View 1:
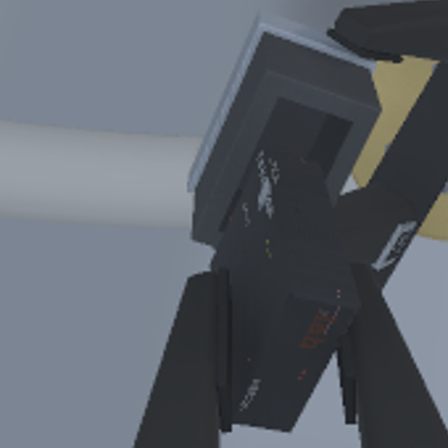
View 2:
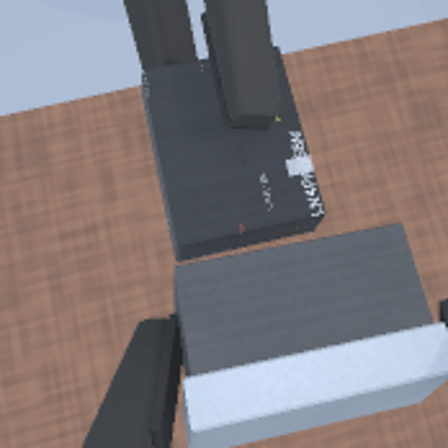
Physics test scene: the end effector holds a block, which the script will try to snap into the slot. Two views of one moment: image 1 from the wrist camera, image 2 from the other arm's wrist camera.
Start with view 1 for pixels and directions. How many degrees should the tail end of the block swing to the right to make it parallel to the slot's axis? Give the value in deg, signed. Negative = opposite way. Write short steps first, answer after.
Leading end at x=263, y=212
30 mm back along its center line: x=283, y=323
If it were straight, that would be at x=267, y=313
The difference has a component of 14.7 px to the right
At about 5.64 px/mm, that's 14.7 / 5.64 = 2.6 mm
Its tail end leans asin(2.6 / 30) = 5° that way, so its leading end points to the left
So: -5
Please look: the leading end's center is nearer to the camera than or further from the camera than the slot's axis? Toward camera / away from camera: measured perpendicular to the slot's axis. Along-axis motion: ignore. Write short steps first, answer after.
View 1: leading end at x=263, y=212, slot at x=284, y=177
View 2: leading end at x=250, y=240, slot at x=283, y=265
Let g be the gap along the axis, d the offset away from view 1's camera, and s the offset to the right in view 1
s ≈ -5.0 mm
In view 1 it looks 6.6 mm out along the axis: 0.55 g + 0.84 d + 0.02 s = 6.6
In view 2 it looks 6.4 mm out along the axis: 0.96 g + 0.16 d + 0.23 s = 6.4
Solving: g = 7.3 mm, d = 3.2 mm
So: Further
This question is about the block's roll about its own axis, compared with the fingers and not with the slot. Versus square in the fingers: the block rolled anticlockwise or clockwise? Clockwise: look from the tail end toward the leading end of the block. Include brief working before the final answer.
Across its leading end, its midline runs from x=237, y=206 to x=287, y=217
Square in the fingers, that would run from x=236, y=215 to x=289, y=208
So it's rolled about 25° clockwise
So: Clockwise
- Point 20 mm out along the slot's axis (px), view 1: x=289, y=235
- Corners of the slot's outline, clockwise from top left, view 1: x=278, y=96, x=353, y=122, x=289, y=253, x=217, y=230
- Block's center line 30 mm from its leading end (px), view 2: x=218, y=107
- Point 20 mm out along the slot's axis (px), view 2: x=262, y=173
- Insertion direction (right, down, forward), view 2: [0.22, 0.82, -0.53]
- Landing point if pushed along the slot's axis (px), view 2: x=258, y=274
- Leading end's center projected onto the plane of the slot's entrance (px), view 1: x=262, y=192
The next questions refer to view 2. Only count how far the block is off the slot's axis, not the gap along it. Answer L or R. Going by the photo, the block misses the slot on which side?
L
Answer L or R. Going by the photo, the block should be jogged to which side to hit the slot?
R
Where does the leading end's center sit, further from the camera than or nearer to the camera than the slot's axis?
Further
